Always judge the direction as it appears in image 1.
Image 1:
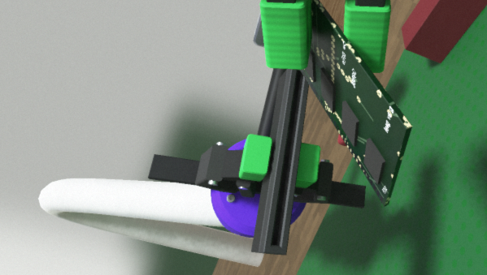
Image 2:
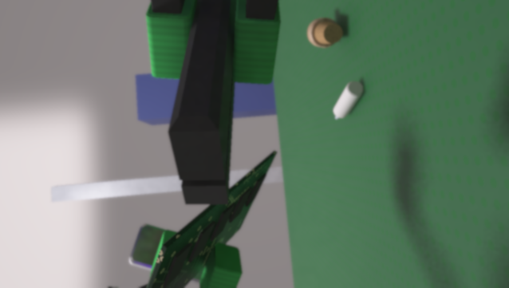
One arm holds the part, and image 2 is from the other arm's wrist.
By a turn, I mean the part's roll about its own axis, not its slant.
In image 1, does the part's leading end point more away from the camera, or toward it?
Away
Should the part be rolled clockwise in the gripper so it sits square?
Yes
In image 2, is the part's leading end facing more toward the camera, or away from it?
Toward
